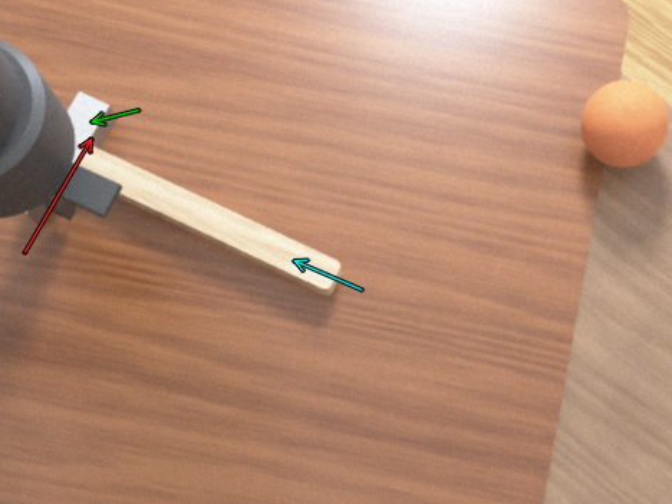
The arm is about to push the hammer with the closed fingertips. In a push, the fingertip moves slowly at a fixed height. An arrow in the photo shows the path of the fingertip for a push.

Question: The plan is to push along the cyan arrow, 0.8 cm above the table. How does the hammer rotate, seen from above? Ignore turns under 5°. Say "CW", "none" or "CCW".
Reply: none
